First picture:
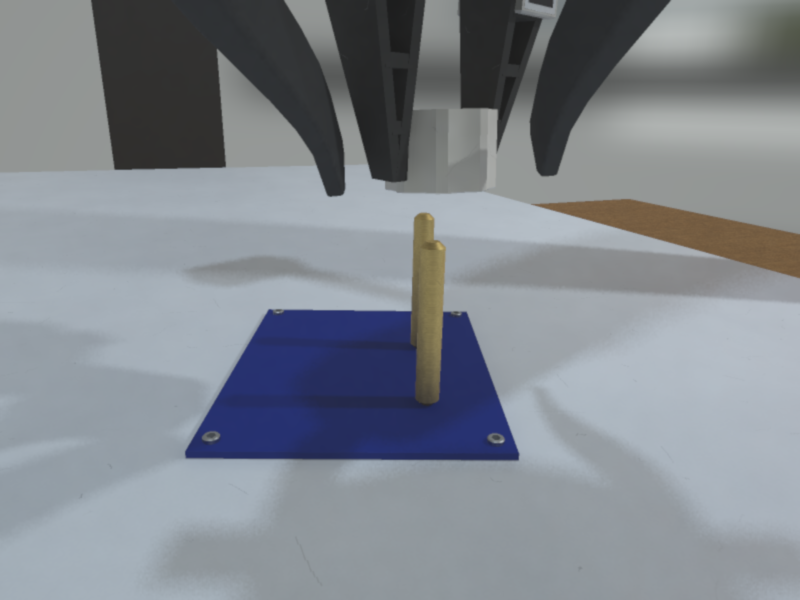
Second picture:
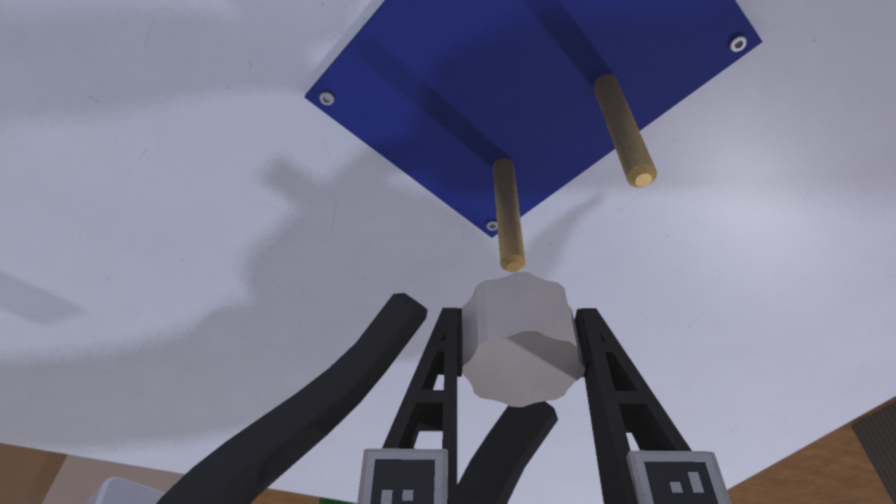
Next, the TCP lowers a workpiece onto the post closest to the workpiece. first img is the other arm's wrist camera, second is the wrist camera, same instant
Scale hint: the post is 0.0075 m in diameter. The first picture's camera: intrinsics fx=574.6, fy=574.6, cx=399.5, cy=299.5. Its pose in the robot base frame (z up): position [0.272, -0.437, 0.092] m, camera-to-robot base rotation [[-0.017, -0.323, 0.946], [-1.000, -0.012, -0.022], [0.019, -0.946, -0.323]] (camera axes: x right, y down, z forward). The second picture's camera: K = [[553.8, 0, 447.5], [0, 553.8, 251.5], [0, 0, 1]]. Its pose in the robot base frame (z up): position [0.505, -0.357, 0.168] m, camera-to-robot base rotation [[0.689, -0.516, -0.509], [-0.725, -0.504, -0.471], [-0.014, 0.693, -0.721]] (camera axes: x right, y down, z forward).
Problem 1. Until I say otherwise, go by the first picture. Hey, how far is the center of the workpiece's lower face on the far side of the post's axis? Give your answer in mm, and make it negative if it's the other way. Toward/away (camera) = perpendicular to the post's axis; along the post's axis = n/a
-1
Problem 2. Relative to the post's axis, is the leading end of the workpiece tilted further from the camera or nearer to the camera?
Nearer
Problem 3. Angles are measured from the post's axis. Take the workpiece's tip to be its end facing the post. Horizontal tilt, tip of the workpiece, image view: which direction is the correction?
Left
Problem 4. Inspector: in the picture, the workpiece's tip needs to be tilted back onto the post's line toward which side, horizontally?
Left
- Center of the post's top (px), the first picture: (433, 241)
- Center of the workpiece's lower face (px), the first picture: (439, 188)
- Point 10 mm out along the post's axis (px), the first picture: (434, 206)
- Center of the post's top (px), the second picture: (513, 267)
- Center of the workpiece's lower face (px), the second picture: (516, 311)
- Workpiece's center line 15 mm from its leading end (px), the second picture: (521, 354)
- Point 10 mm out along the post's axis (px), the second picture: (515, 292)
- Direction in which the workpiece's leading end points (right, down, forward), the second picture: [0.01, -0.65, 0.76]
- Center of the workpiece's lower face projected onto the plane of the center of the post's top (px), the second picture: (512, 271)
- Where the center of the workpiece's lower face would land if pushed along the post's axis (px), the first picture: (437, 242)
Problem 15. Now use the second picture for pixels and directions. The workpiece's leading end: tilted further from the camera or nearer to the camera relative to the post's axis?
Further
